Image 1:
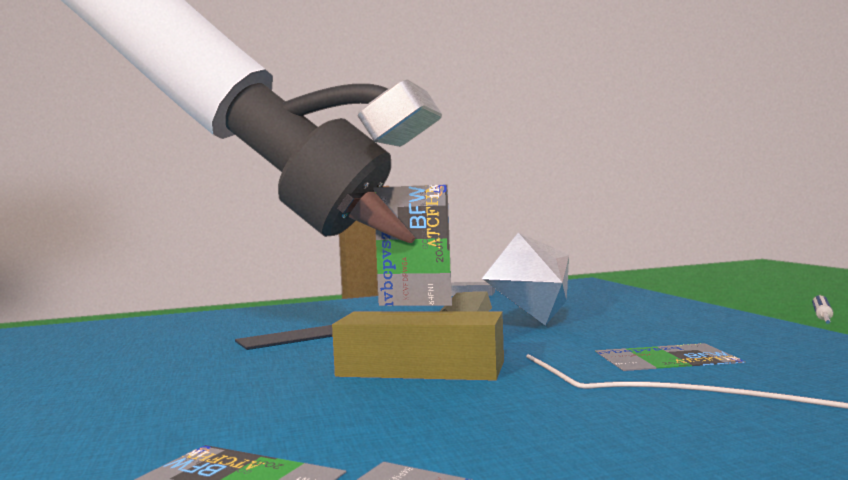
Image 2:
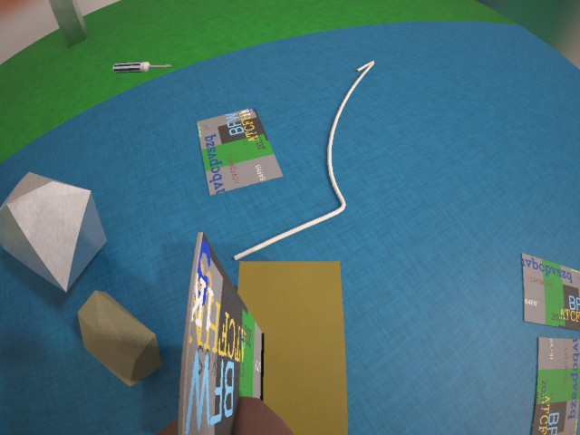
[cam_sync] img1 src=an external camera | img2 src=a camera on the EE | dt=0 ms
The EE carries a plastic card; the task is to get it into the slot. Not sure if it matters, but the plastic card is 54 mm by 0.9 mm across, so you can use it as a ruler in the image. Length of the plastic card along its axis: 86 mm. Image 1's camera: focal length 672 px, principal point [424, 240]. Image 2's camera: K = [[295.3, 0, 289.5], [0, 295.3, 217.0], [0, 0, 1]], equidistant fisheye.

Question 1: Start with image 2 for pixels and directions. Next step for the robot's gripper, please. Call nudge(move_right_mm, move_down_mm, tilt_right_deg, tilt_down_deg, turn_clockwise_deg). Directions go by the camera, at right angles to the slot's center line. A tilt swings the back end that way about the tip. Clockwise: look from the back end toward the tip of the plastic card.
nudge(0.0, 0.0, 1, 0, 0)
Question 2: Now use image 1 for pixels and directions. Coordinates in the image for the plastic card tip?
[415, 305]
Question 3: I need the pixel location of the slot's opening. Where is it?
[415, 314]
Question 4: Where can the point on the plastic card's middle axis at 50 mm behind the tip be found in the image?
[412, 236]
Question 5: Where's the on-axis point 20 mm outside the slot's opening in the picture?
[414, 286]
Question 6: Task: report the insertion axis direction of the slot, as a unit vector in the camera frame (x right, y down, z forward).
[0.04, 1.00, 0.08]
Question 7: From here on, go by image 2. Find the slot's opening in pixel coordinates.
[260, 395]
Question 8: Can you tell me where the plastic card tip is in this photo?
[259, 396]
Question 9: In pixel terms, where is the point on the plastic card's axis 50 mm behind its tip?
[235, 406]
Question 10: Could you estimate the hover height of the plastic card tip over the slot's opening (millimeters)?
6.5 mm
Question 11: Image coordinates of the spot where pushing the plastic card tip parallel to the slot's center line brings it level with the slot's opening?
[260, 395]
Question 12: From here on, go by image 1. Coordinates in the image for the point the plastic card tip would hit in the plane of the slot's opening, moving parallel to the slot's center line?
[415, 314]
